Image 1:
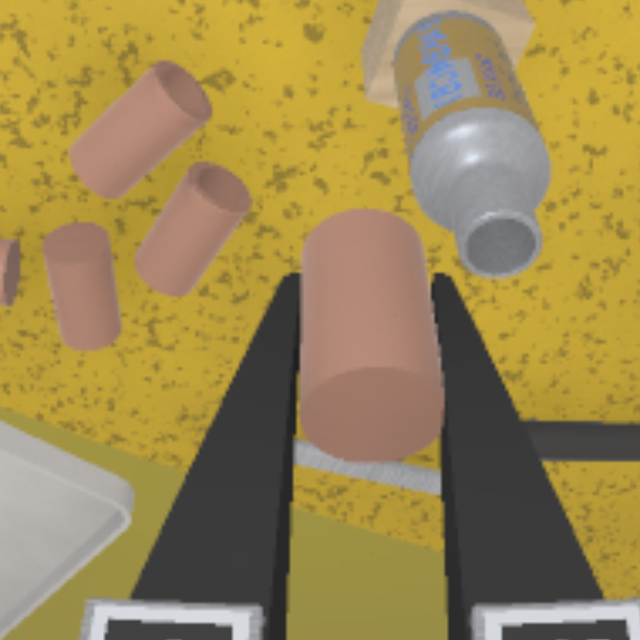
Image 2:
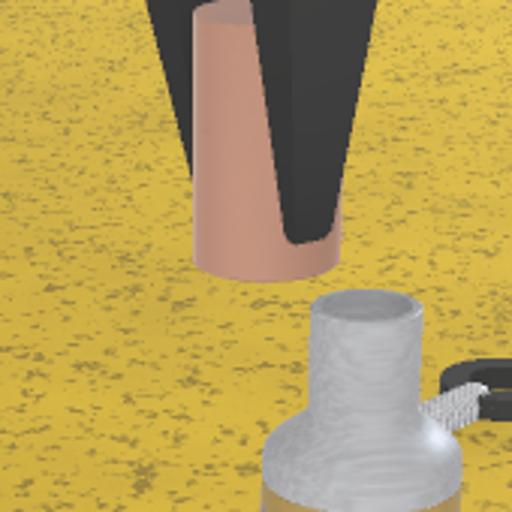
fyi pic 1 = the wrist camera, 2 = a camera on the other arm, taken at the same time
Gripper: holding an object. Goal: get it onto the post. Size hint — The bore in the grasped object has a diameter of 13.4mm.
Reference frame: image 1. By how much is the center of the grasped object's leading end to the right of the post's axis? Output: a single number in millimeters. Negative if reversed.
-20.4

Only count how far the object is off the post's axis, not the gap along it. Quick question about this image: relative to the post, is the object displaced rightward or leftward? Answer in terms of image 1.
It's displaced leftward.

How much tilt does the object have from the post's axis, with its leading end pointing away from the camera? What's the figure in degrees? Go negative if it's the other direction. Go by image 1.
0.0

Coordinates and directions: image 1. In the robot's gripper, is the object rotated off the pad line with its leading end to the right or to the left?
Left
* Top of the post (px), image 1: (500, 246)
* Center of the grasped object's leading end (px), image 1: (362, 256)
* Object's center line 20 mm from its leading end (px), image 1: (369, 352)
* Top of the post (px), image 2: (366, 305)
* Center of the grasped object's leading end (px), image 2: (266, 260)
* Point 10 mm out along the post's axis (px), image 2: (369, 222)
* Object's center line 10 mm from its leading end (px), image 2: (267, 182)
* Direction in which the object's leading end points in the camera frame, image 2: [0.06, 0.92, 0.38]
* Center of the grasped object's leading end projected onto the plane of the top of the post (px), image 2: (266, 261)
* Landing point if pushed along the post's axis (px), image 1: (362, 256)

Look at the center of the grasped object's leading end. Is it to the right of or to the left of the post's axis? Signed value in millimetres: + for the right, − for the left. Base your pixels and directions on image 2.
-11.9

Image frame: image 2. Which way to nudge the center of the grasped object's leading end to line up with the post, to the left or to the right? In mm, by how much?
11.9 mm right
